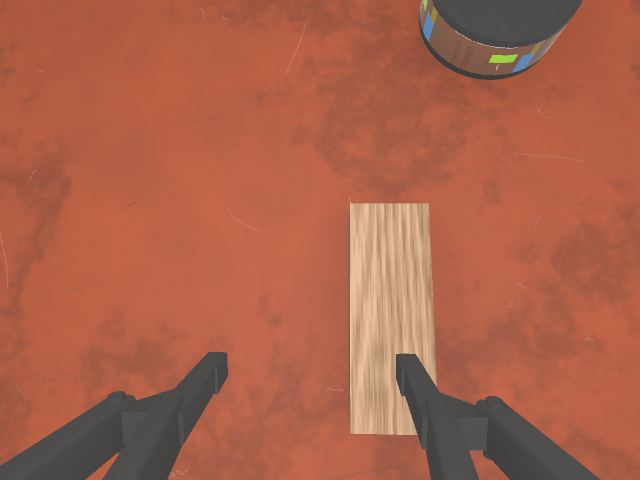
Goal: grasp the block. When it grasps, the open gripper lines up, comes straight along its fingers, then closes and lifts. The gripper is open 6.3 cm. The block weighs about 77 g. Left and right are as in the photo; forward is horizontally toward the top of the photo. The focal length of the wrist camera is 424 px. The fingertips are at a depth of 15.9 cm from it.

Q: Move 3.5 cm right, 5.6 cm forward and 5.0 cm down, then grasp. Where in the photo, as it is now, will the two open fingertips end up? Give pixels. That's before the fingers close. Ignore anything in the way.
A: [324, 245] and [447, 245]

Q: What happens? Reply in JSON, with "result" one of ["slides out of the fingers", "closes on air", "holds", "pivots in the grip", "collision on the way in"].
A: {"result": "holds"}

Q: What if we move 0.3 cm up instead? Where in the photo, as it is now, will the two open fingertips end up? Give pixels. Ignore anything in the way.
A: [225, 364] and [397, 366]

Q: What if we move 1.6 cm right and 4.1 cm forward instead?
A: [273, 256] and [433, 256]
